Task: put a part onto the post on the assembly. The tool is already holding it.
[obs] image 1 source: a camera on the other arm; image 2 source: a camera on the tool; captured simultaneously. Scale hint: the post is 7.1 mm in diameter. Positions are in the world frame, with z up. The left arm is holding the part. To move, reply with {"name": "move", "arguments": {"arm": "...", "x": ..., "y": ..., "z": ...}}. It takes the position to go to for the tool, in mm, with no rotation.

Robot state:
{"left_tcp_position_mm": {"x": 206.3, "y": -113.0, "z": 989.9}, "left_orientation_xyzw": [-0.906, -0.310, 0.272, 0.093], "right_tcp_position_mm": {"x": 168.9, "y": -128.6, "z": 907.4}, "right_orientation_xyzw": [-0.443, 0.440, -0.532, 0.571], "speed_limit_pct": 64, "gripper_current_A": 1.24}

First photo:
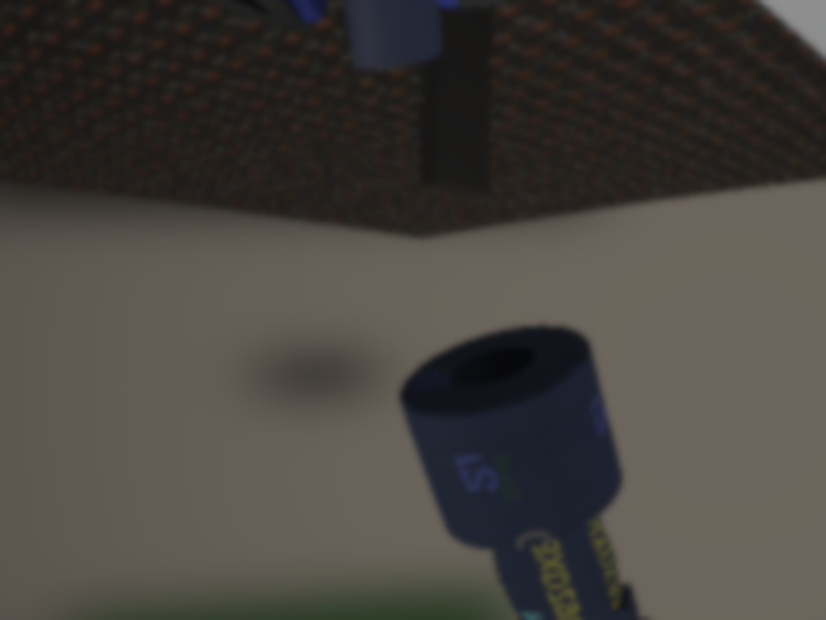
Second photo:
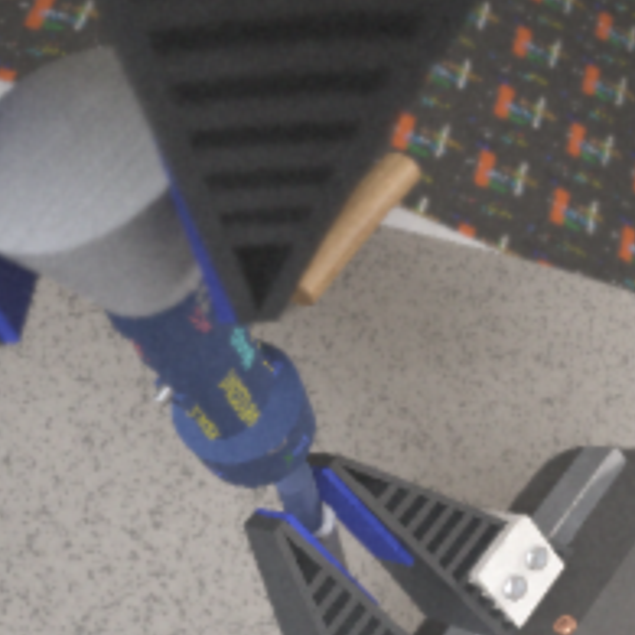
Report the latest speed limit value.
64%
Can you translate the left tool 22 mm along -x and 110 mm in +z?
{"name": "move", "arguments": {"arm": "left", "x": 184.3, "y": -113.0, "z": 1099.9}}
